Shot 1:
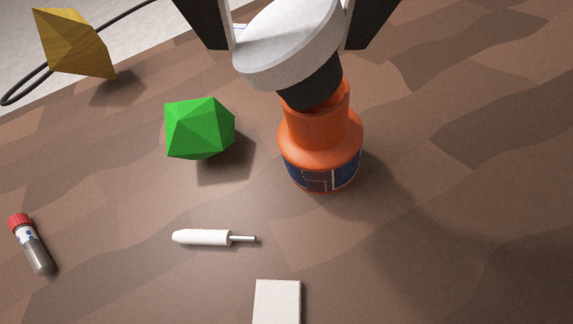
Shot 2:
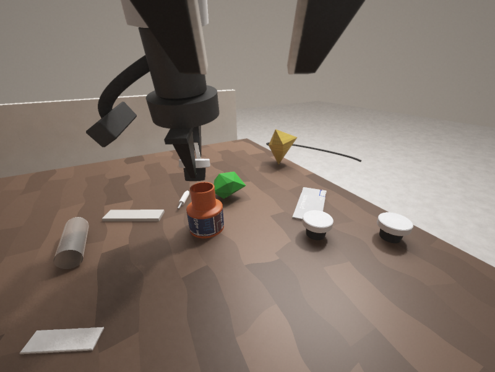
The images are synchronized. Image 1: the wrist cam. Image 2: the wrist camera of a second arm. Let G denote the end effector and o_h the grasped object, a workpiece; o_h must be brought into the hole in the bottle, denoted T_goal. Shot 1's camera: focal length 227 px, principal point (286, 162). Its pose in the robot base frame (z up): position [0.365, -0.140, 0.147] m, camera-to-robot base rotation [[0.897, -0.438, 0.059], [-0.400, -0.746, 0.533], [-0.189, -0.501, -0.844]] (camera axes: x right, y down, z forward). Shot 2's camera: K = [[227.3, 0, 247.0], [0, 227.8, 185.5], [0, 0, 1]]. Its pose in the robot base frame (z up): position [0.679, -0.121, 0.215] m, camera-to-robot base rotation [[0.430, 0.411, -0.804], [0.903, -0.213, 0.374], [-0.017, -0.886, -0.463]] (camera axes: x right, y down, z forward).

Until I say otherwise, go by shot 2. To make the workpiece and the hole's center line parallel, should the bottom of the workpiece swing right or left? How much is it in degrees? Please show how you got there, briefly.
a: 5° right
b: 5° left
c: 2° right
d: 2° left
Bottom at (195, 179)
10 mm back along its center line: (194, 172)
If it were straight, that would be at (194, 173)
The difference has a component of 0.7 px right
At about 0.76 px/mm, that's 0.7 / 0.76 = 0.9 mm
Its top leans asin(0.9 / 10) = 5° that way, so its bottom points left
So: a

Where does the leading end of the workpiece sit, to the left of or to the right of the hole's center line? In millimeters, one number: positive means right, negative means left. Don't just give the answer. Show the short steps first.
Bottom at (195, 179), hole at (202, 187)
Gap along the axis ≈ 11.4 mm
Pushed straight in, it lands at (196, 187)
Its miss has a component of 5.9 px left
Scale that way ≈ 0.74 px/mm
Offset = 5.9 / 0.74 = 8.0 mm
So: -8.0

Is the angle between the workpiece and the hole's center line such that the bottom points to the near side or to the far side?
Near side
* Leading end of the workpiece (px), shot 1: (312, 84)
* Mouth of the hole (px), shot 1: (313, 90)
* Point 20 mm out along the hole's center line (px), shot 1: (309, 53)
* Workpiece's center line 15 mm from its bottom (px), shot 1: (295, 55)
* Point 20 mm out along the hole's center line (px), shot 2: (200, 174)
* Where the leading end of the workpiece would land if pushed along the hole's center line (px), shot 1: (314, 103)
